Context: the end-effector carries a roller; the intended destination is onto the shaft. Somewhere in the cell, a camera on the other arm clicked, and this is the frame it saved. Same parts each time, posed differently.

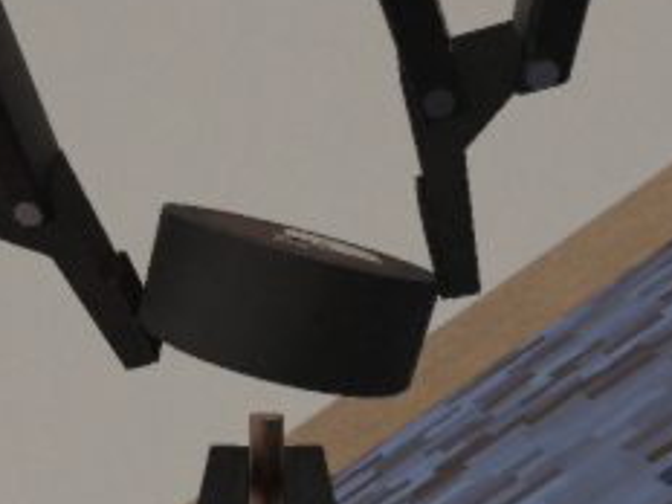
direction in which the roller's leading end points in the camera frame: [-0.25, 0.93, 0.27]
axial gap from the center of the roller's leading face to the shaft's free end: 11 mm

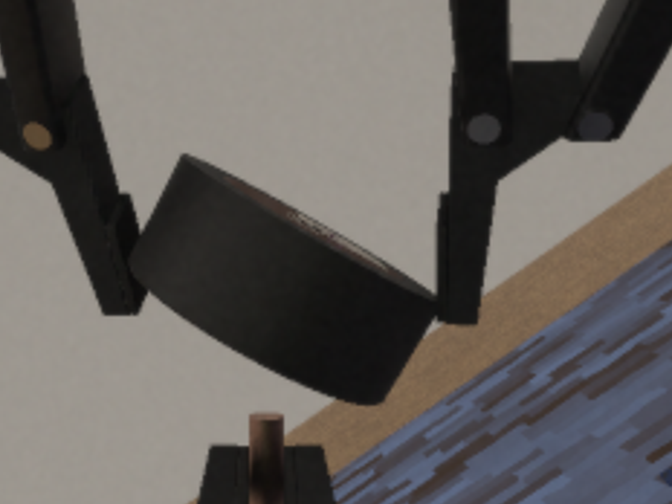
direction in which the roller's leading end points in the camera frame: [-0.48, 0.84, 0.25]
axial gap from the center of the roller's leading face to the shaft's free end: 16 mm
